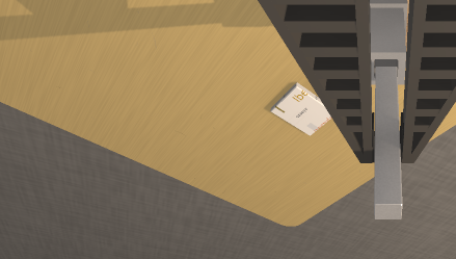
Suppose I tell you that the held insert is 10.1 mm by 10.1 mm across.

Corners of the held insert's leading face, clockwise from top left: (375, 65), (397, 65), (396, 83), (375, 83)
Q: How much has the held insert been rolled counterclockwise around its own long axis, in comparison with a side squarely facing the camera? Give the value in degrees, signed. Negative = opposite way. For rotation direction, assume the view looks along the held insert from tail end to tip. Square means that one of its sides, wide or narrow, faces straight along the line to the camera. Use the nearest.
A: -1
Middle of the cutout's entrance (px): (386, 69)
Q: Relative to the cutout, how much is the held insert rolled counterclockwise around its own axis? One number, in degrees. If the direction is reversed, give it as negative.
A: 0
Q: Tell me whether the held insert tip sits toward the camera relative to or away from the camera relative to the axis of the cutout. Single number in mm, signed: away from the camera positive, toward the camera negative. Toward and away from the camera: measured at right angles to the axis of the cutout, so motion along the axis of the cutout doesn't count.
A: 0.7
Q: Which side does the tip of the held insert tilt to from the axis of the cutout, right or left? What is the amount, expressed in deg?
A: 0°
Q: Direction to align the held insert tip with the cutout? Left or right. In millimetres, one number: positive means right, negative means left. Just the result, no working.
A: 0.0
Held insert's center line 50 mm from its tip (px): (387, 154)
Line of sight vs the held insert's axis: 37°
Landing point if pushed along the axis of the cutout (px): (386, 70)
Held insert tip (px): (386, 74)
